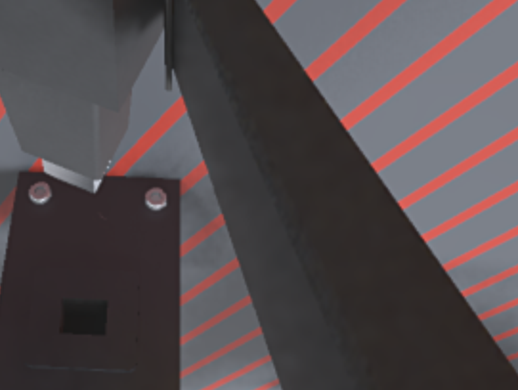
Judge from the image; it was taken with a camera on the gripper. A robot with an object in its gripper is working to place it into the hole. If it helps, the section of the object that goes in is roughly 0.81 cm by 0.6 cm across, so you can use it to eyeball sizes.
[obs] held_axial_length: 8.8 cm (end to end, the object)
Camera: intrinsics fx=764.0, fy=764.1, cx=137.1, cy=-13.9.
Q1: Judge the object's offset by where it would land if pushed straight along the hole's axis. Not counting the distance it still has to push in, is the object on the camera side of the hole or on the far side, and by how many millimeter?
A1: On the far side, 1 mm.
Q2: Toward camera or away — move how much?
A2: 1 mm toward the camera.
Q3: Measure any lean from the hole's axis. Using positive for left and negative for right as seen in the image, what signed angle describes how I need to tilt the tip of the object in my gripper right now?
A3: 2.7°
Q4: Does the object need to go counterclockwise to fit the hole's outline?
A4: Yes
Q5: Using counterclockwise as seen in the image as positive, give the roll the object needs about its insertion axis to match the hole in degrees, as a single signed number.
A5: 21.7
